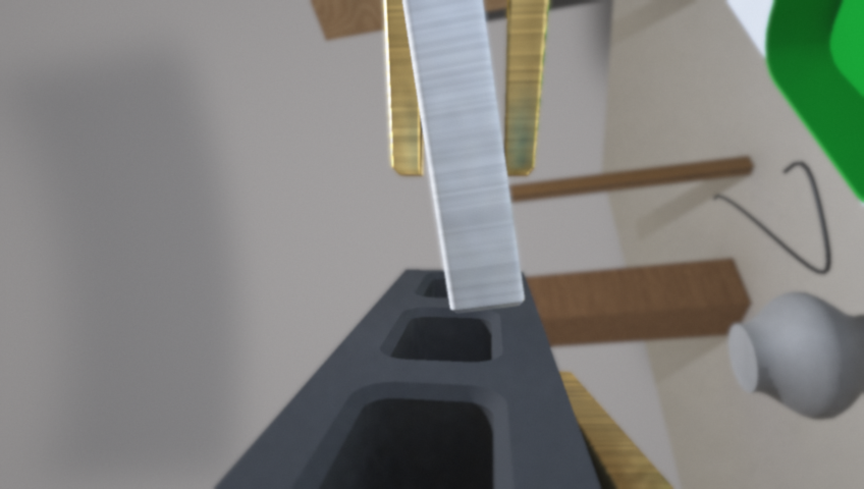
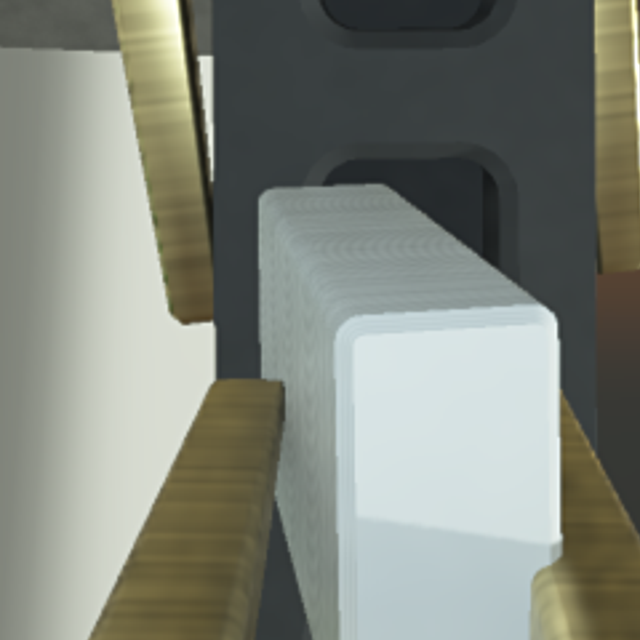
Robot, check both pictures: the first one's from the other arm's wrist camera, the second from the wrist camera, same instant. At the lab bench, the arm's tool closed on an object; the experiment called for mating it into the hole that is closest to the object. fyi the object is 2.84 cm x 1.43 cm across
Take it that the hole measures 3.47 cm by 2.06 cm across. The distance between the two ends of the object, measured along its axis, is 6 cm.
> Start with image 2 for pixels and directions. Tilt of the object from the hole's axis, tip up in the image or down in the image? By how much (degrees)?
0°
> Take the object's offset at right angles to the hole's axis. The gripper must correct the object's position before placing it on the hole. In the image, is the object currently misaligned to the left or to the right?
To the left
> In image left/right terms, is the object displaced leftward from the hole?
Yes
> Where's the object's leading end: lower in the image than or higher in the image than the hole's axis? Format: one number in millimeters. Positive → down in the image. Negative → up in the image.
-1.5
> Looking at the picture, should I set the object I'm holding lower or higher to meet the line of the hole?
lower
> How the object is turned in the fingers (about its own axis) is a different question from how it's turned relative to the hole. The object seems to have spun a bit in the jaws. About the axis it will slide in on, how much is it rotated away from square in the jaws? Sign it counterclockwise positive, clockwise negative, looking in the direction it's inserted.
2°
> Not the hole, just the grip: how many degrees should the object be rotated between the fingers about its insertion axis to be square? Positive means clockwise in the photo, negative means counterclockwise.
2°
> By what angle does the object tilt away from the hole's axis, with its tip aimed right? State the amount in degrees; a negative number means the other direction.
-9
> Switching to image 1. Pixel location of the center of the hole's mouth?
(446, 329)
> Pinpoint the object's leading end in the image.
(487, 294)
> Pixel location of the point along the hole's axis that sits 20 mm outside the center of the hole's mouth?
(446, 241)
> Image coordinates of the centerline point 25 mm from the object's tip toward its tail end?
(470, 179)
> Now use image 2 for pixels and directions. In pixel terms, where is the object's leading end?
(327, 319)
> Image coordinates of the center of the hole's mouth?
(410, 314)
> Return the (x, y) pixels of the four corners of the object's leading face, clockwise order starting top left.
(266, 196), (382, 191), (386, 438), (271, 447)
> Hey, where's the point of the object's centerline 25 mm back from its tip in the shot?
(365, 385)
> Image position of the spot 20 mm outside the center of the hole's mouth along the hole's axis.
(417, 360)
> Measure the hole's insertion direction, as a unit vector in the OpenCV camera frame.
[-0.03, -0.01, 1.00]
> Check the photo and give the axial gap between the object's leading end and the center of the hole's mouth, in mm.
8.8
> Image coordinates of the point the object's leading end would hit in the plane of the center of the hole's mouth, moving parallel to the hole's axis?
(329, 301)
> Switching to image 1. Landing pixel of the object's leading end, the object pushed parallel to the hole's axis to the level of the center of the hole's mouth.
(486, 333)
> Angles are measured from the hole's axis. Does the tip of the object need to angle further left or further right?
Further left
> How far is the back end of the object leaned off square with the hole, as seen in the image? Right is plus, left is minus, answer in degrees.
-9°
